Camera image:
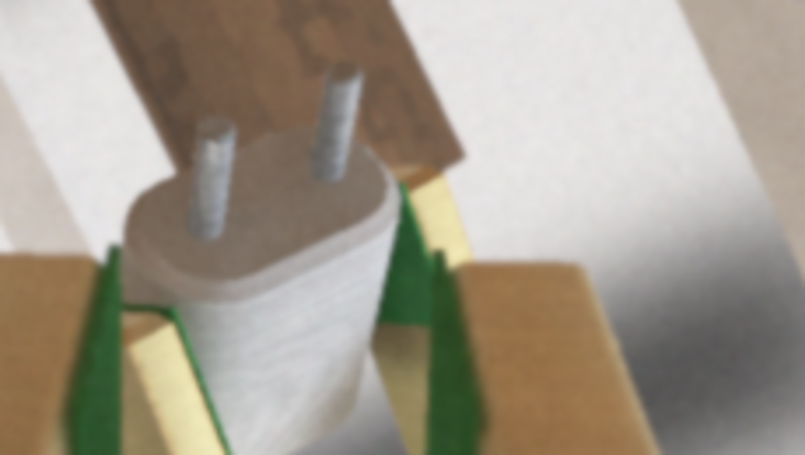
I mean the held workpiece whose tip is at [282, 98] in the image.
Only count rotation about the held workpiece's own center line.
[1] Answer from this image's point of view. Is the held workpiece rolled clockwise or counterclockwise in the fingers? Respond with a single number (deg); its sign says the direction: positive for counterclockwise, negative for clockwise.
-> -3.0
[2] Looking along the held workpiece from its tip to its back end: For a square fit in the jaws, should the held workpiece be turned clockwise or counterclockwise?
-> counterclockwise
